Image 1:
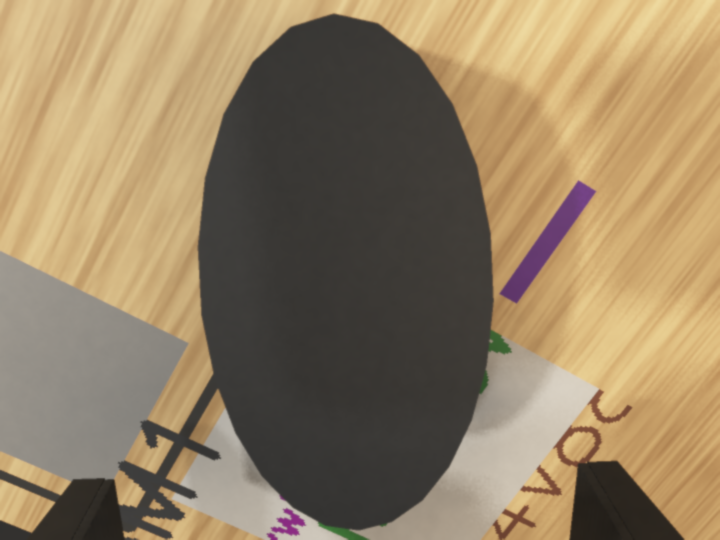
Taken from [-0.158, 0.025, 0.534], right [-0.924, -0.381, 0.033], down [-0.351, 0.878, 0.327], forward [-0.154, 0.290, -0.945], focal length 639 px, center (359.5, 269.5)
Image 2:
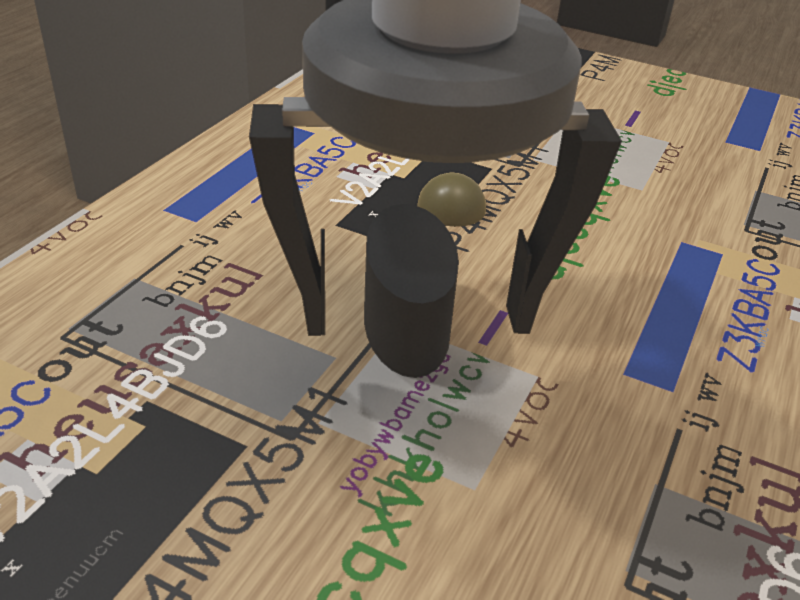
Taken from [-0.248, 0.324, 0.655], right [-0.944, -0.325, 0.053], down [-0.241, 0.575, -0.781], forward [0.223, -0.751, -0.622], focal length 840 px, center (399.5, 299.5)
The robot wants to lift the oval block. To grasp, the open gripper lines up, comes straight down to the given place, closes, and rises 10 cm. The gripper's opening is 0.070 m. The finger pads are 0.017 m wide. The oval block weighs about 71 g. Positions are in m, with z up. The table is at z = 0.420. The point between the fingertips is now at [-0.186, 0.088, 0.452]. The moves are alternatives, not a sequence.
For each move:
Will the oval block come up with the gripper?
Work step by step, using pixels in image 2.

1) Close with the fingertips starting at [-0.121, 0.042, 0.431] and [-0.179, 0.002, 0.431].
Open fingertips: [311, 260] and [458, 243]
Their height above the table: 0.011 m
Way in: clear.
The fingers overlap it by 0.028 m from their tips.
They meet a corner or a slope.
That's too steep for friction to hold.
Answer: No

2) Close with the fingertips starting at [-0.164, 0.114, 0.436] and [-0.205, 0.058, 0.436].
Open fingertips: [338, 381] and [483, 319]
Their height above the table: 0.016 m
Way in: clear.
The fingers overlap it by 0.023 m from their tips.
They meet a corner or a slope.
That's too steep for friction to hold.
Answer: No

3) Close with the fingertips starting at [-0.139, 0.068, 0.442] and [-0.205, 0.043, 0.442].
Open fingertips: [325, 282] and [492, 286]
Their height above the table: 0.022 m
Way in: clear.
The fingers overlap it by 0.016 m from their tips.
Width at the pads: 0.036 m
Once gripped, the pads press on it head-on.
Weight: about 71 g
Center of mass: [409, 287], 0.002 m horizontally from the middle of where it's gripped
The pads can hold that.
Answer: Yes

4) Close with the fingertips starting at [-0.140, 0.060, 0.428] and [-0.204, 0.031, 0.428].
Open fingertips: [335, 299] and [494, 297]
Their height above the table: 0.008 m
Way in: clear.
The fingers overlap it by 0.031 m from their tips.
Width at the pads: 0.037 m
Once gripped, the pads press on it head-on.
Weight: about 71 g
Center of mass: [409, 287], 0.007 m horizontally from the middle of where it's gripped
The pads can hold that.
Answer: Yes

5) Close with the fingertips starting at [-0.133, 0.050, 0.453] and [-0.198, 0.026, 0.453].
Open fingertips: [327, 236] and [490, 241]
Their height above the table: 0.033 m
Way in: clear.
The fingers overlap it by 0.006 m from their tips.
Width at the pads: 0.035 m
Once gripped, the pads press on it about 10° from head-on.
Weight: about 71 g
Center of mass: [409, 287], 0.016 m horizontally from the middle of where it's gripped
The pads can hold that.
Answer: Yes
